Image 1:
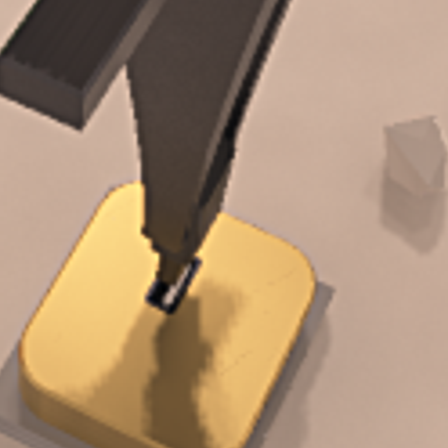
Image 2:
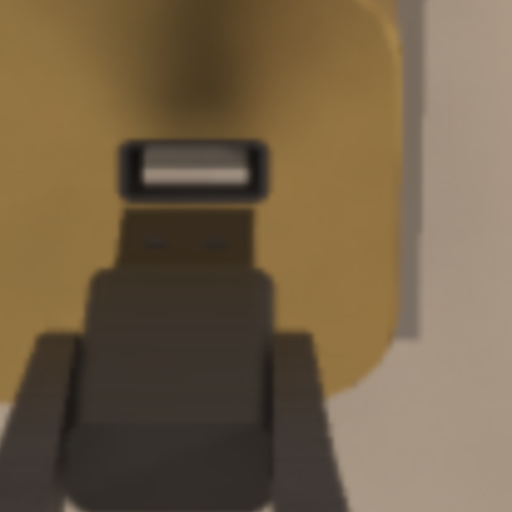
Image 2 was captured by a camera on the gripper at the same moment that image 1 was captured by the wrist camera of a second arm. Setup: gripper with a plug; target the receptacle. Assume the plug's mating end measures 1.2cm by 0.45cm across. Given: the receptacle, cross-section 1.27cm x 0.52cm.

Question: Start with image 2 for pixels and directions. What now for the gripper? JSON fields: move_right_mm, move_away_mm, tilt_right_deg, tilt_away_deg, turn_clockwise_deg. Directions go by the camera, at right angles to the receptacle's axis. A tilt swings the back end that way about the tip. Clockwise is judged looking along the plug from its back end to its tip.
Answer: {"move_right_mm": 0.0, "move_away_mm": -0.1, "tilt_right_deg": 0, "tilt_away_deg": 0, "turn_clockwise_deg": 0}
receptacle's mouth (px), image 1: [173, 280]
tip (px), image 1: [178, 258]
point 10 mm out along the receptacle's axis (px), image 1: [178, 255]
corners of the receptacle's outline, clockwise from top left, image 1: [175, 249], [198, 260], [171, 311], [147, 299]
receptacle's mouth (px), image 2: [193, 171]
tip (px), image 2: [189, 226]
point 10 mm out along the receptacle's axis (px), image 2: [188, 232]
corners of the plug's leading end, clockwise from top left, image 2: [122, 204], [255, 204], [255, 247], [123, 247]
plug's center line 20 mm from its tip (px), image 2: [177, 367]
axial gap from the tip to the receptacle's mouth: 8.9 mm
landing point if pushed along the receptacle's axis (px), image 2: [193, 172]
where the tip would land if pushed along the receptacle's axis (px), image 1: [173, 280]
